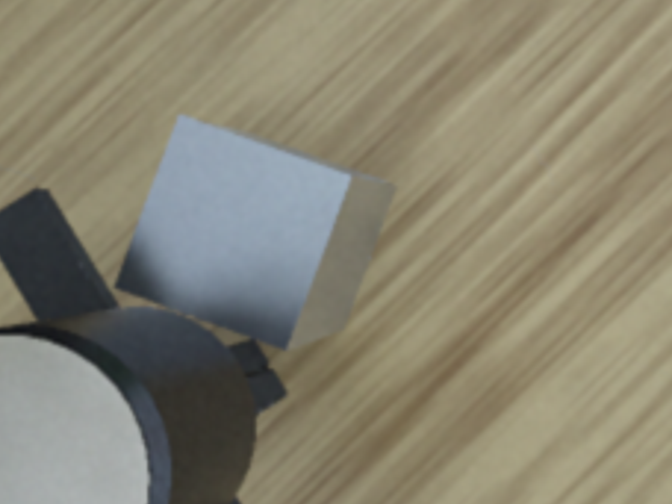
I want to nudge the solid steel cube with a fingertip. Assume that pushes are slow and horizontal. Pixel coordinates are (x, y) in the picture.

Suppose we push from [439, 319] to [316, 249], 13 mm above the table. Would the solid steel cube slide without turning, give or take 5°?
Yes.
